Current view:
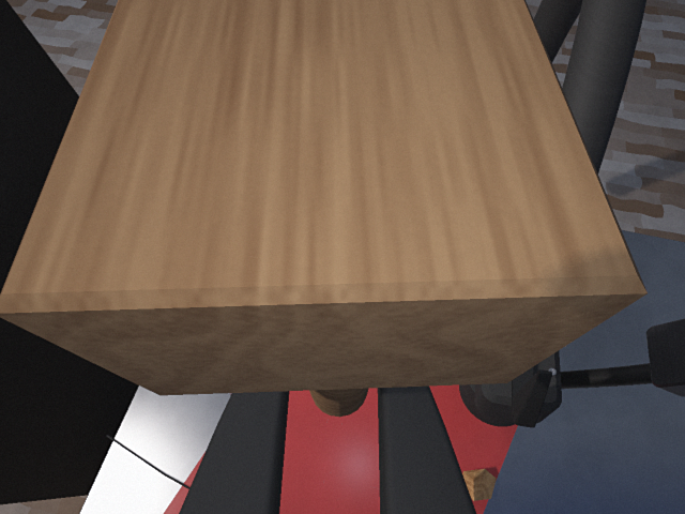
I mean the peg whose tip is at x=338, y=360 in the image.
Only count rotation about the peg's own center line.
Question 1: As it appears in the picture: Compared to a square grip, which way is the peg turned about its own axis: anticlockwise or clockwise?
anticlockwise
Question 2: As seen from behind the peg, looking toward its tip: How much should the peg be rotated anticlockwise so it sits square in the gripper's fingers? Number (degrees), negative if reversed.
-3
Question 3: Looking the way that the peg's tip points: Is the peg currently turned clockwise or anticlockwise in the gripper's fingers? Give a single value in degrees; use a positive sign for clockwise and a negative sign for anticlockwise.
-3
